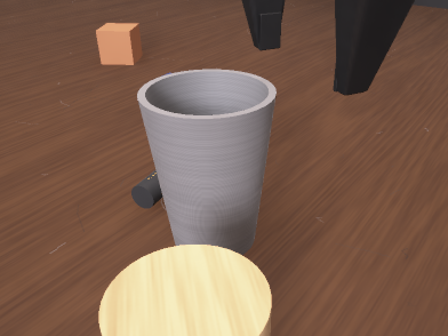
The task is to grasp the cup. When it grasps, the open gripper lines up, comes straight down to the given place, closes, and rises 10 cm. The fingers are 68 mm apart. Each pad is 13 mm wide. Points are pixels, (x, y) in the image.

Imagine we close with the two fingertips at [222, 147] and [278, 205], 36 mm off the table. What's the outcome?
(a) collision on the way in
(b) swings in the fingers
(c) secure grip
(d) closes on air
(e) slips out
c
